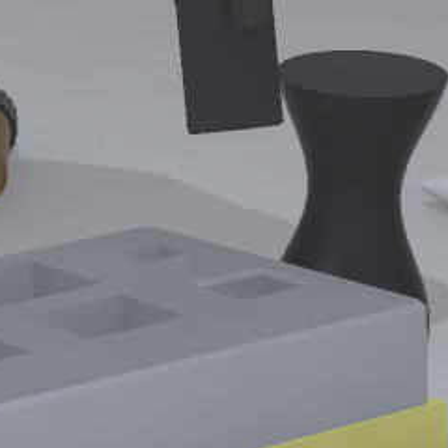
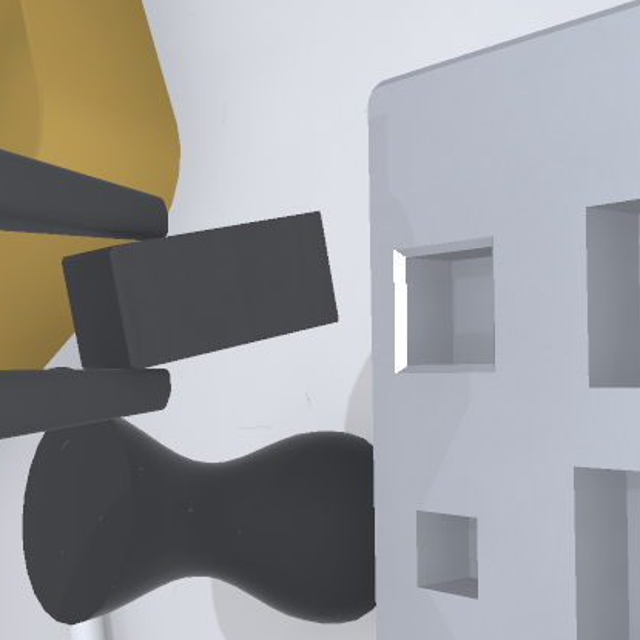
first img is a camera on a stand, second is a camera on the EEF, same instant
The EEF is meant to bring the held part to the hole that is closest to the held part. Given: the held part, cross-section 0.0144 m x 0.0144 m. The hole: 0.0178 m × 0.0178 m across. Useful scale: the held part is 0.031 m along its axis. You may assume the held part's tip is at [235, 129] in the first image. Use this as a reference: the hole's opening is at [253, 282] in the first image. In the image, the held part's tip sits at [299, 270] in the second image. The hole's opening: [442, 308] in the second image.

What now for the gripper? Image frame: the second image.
Swing the held part's rear end 12° up in the image and 3° towards the camera, pivoting on its leading end. Shift the held part 4.5 mm down in the image and 5.6 mm away from the camera. Then guide it straight in.
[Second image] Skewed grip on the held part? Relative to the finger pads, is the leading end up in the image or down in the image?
Up
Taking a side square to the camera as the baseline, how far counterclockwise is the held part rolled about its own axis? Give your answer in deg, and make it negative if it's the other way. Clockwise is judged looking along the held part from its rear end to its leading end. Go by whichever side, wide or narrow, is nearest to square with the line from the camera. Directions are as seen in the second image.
-2
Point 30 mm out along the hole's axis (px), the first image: [248, 146]
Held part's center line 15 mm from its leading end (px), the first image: [228, 58]
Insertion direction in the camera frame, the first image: [0.07, 0.95, 0.31]
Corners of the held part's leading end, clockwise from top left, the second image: [262, 227], [321, 215], [338, 316], [279, 320]
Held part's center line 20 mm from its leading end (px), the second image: [173, 296]
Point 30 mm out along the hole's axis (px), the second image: [298, 303]
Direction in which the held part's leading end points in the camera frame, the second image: [0.83, -0.20, 0.52]
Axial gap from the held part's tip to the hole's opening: 35.0 mm
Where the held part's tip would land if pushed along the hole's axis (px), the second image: [472, 280]
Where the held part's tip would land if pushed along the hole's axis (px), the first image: [241, 291]
